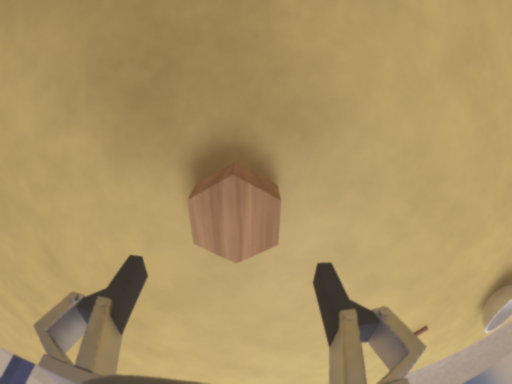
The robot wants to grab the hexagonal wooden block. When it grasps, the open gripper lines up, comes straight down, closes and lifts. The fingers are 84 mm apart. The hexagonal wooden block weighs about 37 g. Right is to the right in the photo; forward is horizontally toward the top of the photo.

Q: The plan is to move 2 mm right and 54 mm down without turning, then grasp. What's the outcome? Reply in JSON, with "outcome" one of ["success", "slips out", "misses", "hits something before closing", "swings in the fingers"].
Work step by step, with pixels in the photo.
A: Open fingertips: [176, 214] and [302, 218]
Their height above the table: 13 mm
Way in: clear.
The fingers overlap it by 10 mm from their tips.
Width at the pads: 55 mm
Once gripped, the pads press on it head-on.
Weight: about 37 g
Center of mass: [235, 214], 1 mm horizontally from the middle of where it's gripped
The pads can hold that.
Answer: {"outcome": "success"}
